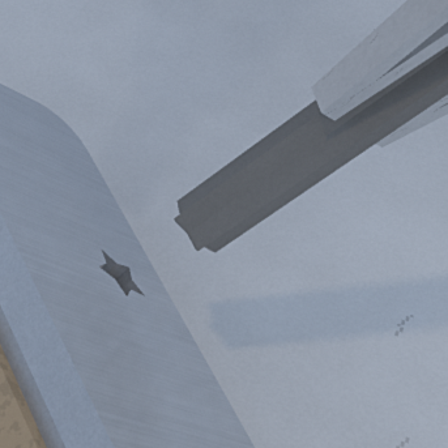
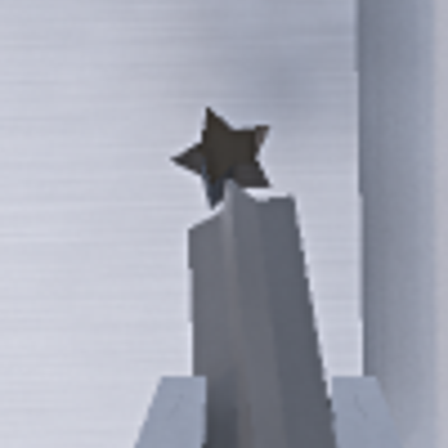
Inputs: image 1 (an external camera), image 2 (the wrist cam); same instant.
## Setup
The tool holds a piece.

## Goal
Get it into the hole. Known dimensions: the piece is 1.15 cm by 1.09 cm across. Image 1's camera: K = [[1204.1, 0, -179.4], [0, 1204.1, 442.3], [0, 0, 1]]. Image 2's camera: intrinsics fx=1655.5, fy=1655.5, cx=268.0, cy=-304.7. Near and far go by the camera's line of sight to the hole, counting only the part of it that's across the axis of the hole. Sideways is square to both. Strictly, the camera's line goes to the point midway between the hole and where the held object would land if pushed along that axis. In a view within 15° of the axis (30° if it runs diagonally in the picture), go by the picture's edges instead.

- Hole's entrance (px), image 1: (120, 275)
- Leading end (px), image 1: (191, 230)
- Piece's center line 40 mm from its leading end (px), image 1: (401, 82)
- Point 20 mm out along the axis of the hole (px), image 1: (203, 200)
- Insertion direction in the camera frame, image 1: [-0.58, 0.57, 0.58]
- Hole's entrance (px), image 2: (226, 158)
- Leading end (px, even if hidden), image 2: (245, 225)
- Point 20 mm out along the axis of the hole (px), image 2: (227, 230)
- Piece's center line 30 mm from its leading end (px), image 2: (265, 403)
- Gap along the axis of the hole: 14.8 mm
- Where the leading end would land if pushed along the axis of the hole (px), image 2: (243, 173)
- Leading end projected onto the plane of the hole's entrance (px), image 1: (130, 284)
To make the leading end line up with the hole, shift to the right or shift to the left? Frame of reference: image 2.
Left
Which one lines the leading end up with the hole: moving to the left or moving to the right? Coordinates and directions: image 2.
Left
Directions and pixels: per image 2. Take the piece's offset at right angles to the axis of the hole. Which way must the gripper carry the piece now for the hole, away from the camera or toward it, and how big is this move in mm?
Toward the camera, 1.8 mm.
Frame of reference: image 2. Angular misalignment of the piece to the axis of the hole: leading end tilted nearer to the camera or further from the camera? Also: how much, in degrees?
Nearer, 7°
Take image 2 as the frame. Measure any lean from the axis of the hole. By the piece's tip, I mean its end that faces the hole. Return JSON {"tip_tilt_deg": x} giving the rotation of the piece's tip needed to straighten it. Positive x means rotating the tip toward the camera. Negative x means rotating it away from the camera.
{"tip_tilt_deg": -7}
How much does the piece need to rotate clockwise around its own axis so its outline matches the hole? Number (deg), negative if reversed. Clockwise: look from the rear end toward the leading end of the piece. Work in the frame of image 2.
-1
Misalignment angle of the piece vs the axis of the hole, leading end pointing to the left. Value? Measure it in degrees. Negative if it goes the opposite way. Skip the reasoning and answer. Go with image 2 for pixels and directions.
2
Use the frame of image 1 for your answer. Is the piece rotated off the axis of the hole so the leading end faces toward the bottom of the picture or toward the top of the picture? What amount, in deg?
Up, 6°
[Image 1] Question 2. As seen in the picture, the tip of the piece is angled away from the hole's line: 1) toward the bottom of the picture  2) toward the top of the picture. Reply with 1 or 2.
2
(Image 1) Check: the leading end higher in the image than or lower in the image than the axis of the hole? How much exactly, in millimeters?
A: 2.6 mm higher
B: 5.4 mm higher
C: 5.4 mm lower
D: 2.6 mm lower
D
